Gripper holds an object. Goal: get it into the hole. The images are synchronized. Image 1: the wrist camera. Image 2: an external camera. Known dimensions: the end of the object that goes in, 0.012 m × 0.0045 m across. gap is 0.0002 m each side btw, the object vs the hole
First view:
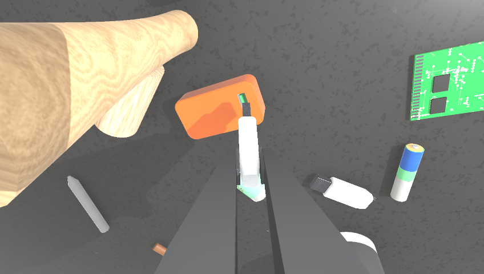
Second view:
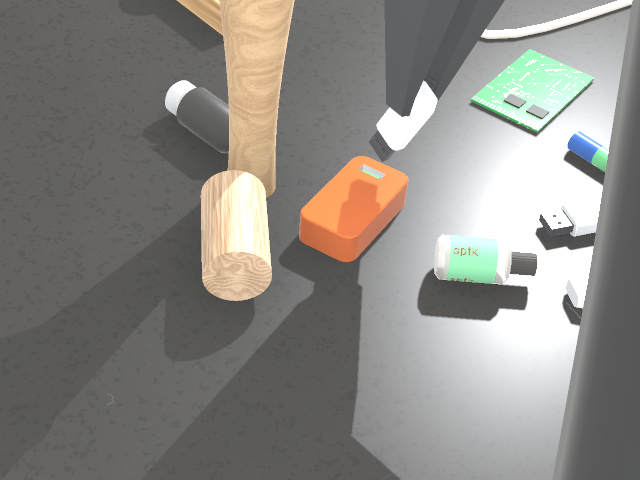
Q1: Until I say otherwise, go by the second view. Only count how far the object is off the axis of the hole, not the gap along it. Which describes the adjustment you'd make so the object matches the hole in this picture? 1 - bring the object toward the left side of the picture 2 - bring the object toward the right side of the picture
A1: 1
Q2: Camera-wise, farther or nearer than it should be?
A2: Farther
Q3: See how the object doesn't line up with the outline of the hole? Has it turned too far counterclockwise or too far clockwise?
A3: clockwise
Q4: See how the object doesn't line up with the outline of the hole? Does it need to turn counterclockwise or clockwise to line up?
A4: counterclockwise
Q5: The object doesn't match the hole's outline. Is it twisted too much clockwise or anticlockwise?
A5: clockwise
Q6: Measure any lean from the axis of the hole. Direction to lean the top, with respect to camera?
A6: Away from the camera.
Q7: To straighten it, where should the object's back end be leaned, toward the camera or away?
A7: It should be leaned away from the camera.
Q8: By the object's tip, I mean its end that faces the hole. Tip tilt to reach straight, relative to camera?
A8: 9° toward the camera.
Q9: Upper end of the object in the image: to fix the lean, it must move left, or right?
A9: left
